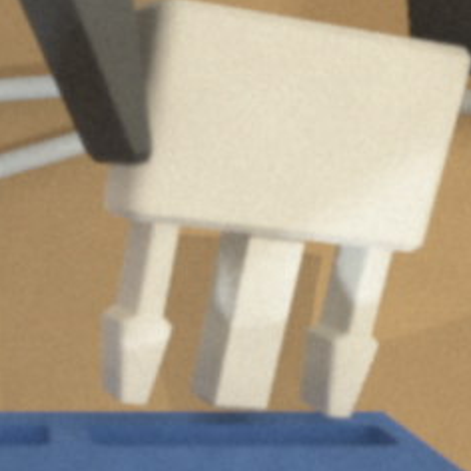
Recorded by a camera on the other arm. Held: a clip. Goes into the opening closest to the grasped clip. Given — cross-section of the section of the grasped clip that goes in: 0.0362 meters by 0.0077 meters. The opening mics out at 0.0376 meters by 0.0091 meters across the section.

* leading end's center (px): (226, 402)
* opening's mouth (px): (239, 434)
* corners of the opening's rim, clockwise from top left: (85, 424), (377, 424), (404, 445), (92, 445)
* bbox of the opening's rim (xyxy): [85, 424, 404, 445]
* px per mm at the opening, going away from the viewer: 2.2
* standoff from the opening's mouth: 2.2 mm
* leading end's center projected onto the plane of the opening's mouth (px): (224, 418)
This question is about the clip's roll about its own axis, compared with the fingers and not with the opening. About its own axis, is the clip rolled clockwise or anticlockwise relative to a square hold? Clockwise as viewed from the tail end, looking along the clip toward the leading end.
clockwise
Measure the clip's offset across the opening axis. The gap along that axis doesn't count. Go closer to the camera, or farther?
Closer.
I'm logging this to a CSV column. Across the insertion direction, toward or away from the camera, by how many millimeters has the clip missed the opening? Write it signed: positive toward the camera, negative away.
-7.1
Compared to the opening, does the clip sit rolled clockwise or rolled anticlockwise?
anticlockwise
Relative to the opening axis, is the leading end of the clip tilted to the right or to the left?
left
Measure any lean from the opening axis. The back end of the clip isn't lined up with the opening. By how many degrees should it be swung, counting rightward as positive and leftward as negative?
-6.9°
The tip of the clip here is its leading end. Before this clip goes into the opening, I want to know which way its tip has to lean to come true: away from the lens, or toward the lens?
Away from the lens
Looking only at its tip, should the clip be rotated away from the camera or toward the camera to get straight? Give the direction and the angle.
Away from the camera, 2.0°
